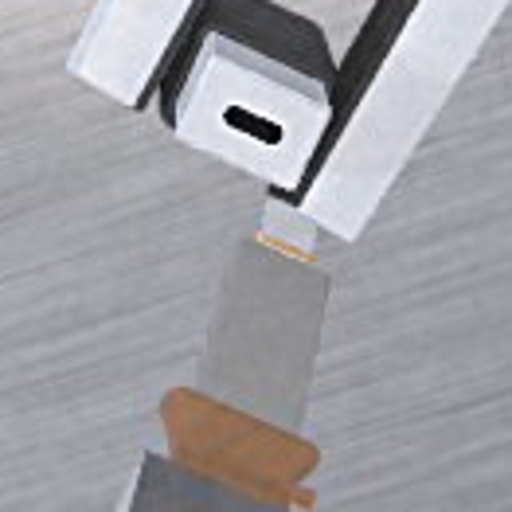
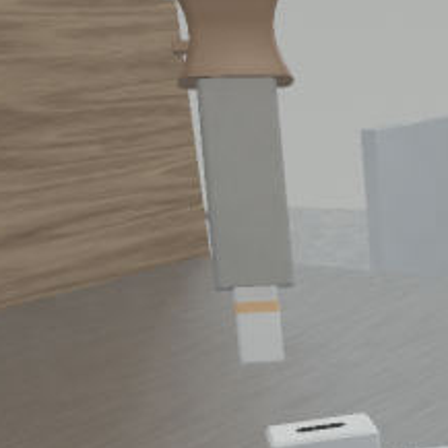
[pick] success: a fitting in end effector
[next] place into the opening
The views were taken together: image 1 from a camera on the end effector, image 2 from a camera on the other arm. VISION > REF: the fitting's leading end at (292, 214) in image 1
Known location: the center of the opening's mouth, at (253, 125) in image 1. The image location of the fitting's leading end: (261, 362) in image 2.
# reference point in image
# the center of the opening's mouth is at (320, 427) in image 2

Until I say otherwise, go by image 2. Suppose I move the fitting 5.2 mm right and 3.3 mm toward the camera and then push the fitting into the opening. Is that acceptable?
Not yet. Tilt the fitting's rear end 17° toward the camera, pivoting on its leading end. Then make that move, and push it straight in.

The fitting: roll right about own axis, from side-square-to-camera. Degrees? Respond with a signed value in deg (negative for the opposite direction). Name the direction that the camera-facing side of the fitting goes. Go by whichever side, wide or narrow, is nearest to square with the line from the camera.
4
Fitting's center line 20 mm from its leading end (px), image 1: (258, 356)
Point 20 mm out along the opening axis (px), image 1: (264, 195)
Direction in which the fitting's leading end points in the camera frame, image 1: [0.14, -0.69, 0.71]
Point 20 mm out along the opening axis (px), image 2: (297, 233)
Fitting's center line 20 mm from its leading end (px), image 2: (244, 172)
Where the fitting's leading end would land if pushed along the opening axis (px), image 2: (270, 425)
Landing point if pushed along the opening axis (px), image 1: (287, 190)

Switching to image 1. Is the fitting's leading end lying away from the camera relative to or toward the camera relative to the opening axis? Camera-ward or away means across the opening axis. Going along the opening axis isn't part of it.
Away

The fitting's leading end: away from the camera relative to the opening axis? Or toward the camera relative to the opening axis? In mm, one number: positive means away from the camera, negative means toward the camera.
5.9
